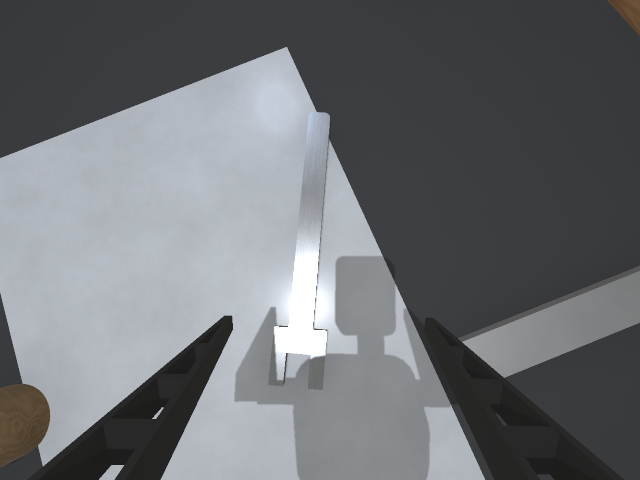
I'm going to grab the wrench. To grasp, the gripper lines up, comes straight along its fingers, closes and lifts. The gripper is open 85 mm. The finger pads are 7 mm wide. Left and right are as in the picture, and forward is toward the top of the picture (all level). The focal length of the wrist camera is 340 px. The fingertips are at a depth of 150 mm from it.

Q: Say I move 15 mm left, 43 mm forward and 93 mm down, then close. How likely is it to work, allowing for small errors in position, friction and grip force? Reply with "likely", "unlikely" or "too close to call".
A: too close to call

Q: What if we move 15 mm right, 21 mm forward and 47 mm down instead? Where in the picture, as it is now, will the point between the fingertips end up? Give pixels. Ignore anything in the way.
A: [353, 281]

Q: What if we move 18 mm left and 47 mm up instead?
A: [269, 333]
